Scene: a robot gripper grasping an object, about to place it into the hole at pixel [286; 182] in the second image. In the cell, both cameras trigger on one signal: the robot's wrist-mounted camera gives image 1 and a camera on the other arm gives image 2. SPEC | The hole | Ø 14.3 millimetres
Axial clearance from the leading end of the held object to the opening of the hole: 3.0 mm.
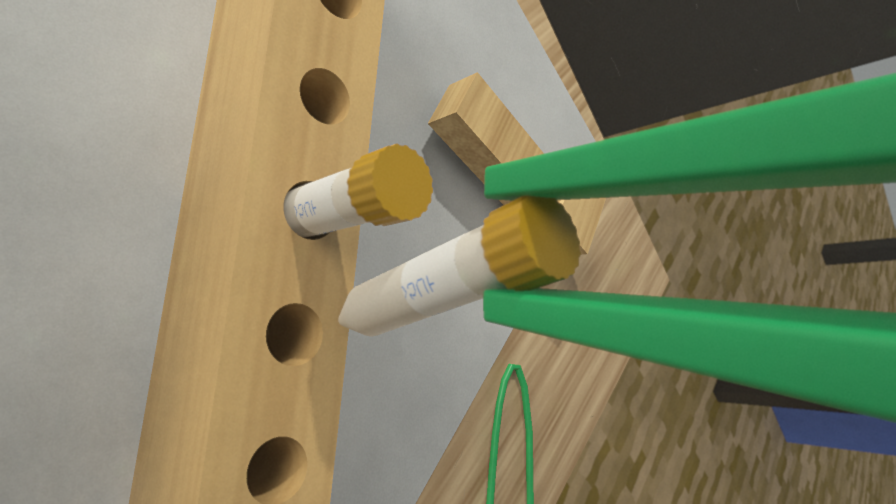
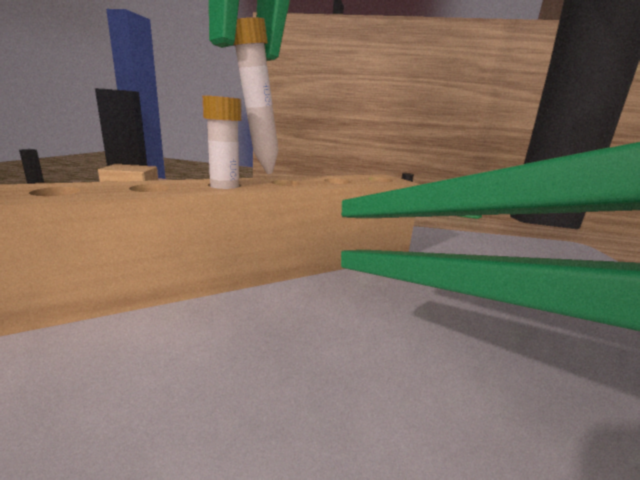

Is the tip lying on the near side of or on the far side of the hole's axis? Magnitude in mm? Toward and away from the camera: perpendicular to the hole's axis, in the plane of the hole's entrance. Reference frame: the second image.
Far side, 8.0 mm
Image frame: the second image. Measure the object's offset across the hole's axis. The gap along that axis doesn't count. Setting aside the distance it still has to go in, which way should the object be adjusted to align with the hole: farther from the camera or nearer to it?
Nearer
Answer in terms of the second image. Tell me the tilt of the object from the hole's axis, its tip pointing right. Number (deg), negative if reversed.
9.5
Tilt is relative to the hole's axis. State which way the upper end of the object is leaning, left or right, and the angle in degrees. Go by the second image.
Left, 9.5 degrees
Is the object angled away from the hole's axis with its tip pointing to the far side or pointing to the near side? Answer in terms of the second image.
Far side
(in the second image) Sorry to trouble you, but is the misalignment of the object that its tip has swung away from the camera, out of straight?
Yes
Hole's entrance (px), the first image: (295, 334)
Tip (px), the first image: (343, 320)
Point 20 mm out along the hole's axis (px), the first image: (342, 334)
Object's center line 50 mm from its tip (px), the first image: (490, 259)
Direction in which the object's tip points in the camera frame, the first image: [-0.65, 0.30, 0.70]
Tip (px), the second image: (269, 173)
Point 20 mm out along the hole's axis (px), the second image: (287, 140)
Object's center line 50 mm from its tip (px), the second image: (251, 59)
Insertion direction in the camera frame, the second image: [-0.07, 0.93, 0.35]
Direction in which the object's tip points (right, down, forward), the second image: [0.08, 0.88, 0.48]
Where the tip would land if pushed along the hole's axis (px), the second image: (269, 178)
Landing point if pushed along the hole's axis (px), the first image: (337, 320)
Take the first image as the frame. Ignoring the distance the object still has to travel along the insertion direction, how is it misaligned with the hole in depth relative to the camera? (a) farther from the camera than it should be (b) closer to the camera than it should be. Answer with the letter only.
a
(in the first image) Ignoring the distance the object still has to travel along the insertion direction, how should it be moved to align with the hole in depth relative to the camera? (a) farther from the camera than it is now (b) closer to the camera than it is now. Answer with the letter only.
b
